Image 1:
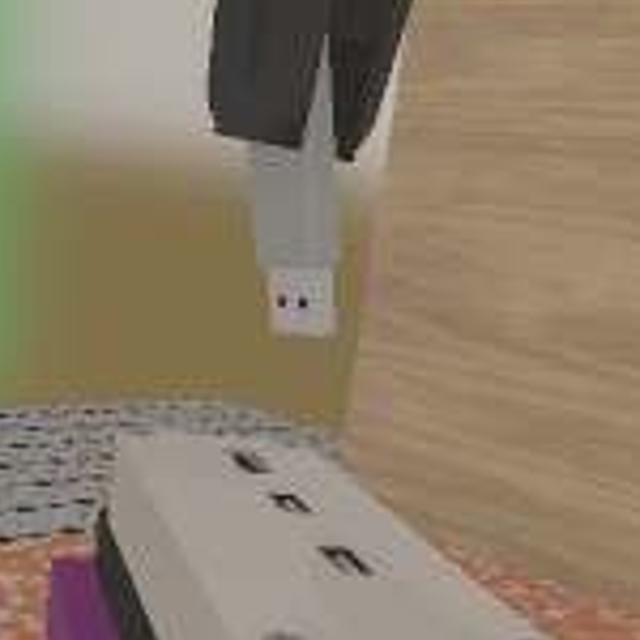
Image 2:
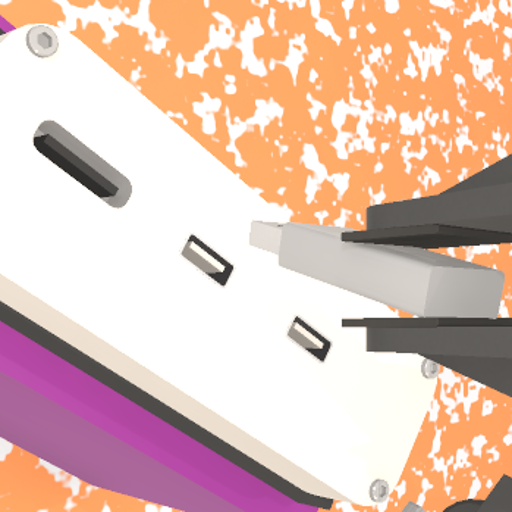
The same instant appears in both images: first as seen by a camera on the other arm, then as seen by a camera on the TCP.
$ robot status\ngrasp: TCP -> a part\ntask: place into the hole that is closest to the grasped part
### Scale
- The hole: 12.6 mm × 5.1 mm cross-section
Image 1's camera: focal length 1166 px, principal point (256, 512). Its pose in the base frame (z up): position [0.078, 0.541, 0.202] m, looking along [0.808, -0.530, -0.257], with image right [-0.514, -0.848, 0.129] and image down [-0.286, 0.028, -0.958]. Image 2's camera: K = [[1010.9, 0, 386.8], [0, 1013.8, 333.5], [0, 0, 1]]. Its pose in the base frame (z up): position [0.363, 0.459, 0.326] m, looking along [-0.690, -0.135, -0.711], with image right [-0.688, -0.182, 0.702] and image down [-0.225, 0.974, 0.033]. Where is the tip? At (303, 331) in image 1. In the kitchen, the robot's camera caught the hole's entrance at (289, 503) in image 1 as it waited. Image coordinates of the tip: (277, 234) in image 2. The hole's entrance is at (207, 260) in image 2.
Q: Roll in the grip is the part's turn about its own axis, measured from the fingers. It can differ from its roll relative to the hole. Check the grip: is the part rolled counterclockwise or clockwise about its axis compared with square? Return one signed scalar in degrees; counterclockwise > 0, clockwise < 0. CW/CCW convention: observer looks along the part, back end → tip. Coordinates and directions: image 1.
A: -1

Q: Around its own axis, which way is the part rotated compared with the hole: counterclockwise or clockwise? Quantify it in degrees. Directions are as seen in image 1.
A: Counterclockwise, 30 degrees

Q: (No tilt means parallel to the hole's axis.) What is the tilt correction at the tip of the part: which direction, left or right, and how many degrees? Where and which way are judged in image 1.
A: Left, 12°

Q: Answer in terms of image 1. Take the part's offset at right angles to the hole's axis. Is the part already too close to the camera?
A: No

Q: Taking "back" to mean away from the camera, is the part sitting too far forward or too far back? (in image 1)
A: too far back

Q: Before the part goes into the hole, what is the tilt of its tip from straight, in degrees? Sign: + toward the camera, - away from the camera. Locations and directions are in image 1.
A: -6°

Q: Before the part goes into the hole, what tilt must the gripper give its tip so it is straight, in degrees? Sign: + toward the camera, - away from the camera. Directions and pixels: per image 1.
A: +6°

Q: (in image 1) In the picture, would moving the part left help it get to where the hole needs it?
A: No
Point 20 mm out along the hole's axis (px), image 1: (304, 395)
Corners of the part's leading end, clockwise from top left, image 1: (271, 331), (288, 326), (336, 331), (319, 336)
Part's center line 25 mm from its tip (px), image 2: (359, 260)
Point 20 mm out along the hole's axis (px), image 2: (267, 258)
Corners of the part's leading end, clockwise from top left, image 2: (250, 219), (306, 225), (302, 249), (247, 244)
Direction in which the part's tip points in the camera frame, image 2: [-0.62, -0.24, 0.75]
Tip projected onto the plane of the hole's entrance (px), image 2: (183, 240)
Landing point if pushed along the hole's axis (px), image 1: (281, 493)
